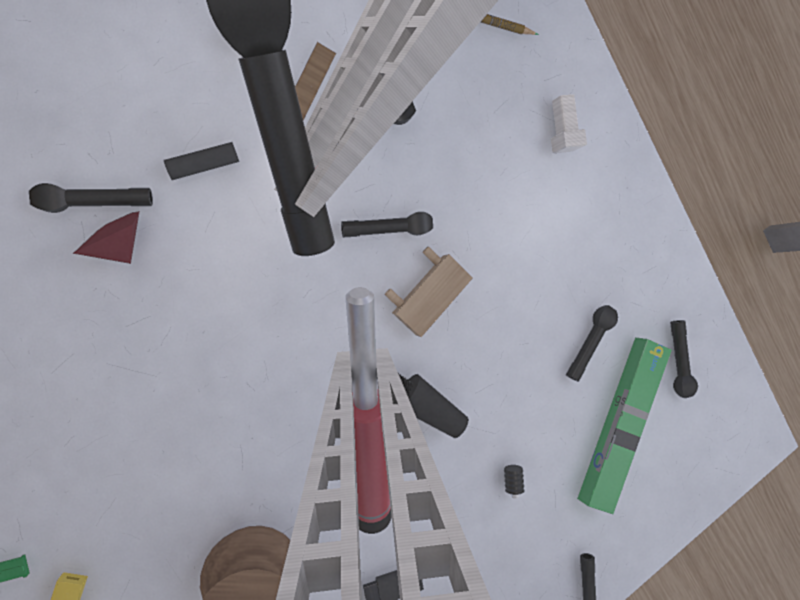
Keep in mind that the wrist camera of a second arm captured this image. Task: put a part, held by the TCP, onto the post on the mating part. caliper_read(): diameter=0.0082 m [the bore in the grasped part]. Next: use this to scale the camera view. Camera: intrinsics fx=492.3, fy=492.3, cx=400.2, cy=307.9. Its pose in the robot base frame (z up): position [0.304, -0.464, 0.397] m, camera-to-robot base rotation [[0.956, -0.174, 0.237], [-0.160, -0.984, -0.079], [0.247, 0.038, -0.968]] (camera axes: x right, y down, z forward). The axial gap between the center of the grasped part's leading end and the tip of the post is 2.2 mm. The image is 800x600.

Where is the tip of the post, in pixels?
(359, 292)

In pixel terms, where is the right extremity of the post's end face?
(369, 291)

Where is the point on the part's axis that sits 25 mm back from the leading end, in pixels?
(292, 165)

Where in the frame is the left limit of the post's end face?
(349, 293)

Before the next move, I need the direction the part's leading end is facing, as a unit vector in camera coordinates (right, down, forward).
[0.15, 0.84, 0.52]

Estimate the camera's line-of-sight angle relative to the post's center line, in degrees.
55

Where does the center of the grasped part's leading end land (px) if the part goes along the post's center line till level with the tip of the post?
(314, 253)

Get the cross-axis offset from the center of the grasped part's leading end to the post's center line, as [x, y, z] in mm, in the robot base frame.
[8.3, -13.5, 20.3]

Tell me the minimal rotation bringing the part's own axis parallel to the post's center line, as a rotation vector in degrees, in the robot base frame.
[8, 4, -6]

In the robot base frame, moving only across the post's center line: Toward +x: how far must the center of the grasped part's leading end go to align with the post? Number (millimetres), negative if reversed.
+8

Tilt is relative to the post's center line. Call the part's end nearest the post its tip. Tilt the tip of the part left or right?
Left

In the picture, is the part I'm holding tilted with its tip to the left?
No

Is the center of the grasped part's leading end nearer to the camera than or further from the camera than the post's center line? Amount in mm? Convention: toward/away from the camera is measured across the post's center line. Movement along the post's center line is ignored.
23 mm further

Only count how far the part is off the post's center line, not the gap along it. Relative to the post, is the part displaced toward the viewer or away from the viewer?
Away from the viewer

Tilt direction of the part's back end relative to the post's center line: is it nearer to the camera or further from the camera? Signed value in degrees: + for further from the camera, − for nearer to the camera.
+6

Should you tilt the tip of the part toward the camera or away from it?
away

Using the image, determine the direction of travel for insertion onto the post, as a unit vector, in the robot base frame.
[0.00, -0.83, -0.55]
